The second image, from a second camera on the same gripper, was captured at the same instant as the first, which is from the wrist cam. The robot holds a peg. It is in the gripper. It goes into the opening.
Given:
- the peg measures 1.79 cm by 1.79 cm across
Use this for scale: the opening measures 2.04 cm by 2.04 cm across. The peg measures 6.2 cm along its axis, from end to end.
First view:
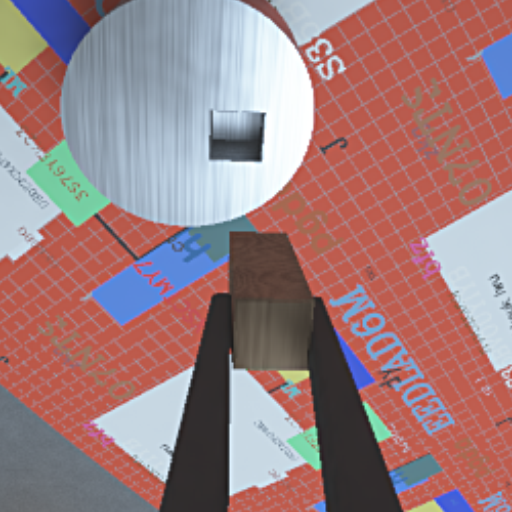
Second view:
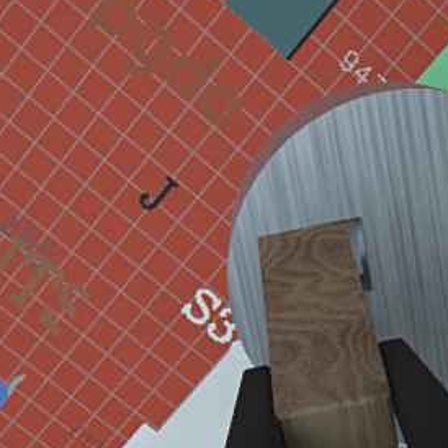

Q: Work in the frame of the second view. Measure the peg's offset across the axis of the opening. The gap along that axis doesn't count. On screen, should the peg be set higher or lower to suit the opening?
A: lower
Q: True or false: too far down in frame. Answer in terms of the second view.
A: False
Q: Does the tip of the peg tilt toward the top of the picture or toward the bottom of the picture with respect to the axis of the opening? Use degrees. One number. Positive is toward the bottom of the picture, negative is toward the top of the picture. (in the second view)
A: -16
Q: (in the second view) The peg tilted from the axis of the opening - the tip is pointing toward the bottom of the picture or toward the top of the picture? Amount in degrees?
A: up, 16 deg
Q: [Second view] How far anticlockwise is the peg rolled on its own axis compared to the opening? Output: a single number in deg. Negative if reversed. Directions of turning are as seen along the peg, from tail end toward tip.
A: 0
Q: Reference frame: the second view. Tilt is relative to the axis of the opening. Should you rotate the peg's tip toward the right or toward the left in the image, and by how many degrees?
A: Toward the right, 2°
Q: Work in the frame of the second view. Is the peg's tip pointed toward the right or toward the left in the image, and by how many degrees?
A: Toward the left, 2°
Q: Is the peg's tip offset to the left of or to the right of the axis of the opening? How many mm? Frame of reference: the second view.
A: left, 10 mm
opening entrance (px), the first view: (236,136)
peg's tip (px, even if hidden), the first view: (256,258)
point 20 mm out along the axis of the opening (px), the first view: (236,156)
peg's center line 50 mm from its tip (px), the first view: (268,316)
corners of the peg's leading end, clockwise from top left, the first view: (231,232), (284,234), (281,283), (230,282)
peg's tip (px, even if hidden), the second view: (307,264)
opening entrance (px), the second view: (329,262)
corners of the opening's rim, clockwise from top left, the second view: (286,233), (360,218), (372,290), (300,305)
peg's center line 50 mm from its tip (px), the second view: (333,405)
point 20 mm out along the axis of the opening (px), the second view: (336,278)
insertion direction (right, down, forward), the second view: [0.01, -0.31, 0.95]
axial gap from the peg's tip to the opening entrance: 66 mm
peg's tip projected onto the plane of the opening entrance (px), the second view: (293,213)
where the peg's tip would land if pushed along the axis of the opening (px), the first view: (253,172)
